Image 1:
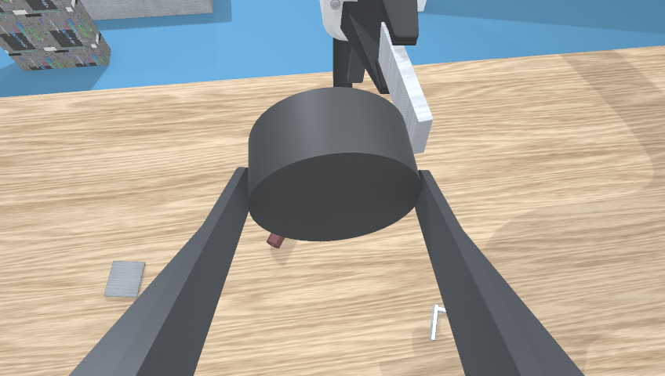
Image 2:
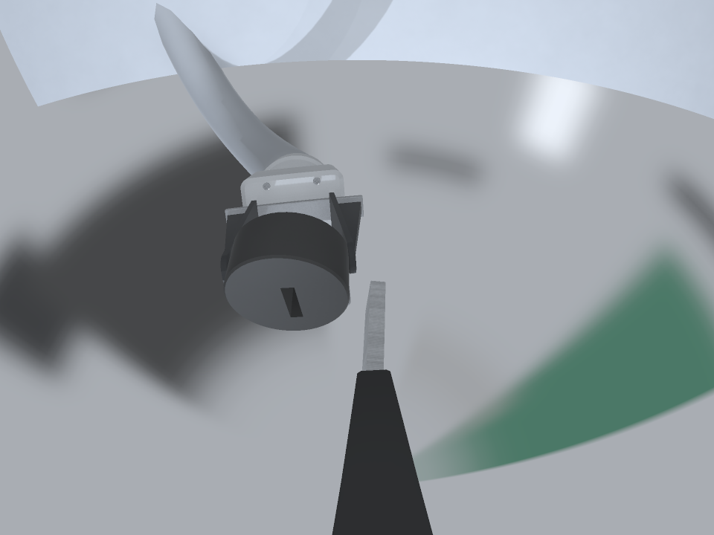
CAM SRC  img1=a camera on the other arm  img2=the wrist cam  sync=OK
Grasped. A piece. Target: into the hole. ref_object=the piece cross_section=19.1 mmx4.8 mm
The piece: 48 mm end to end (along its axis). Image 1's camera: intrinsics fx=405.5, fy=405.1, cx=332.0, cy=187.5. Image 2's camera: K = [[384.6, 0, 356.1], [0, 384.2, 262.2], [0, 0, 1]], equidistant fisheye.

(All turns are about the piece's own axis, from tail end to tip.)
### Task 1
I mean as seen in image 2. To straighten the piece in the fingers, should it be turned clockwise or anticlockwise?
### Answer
Anticlockwise
